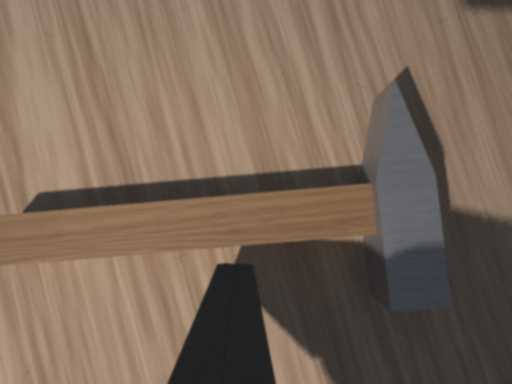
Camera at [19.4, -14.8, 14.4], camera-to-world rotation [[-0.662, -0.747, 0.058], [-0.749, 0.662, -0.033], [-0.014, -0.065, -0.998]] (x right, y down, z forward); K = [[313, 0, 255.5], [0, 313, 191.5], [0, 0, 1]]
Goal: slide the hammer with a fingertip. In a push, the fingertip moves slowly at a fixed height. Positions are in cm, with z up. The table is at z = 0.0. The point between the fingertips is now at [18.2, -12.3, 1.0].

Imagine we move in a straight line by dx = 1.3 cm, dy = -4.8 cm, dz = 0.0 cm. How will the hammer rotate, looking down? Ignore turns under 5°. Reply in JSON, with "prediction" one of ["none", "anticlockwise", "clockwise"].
{"prediction": "clockwise"}

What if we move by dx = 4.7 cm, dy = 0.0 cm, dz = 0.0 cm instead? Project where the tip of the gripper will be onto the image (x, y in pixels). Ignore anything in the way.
[164, 190]
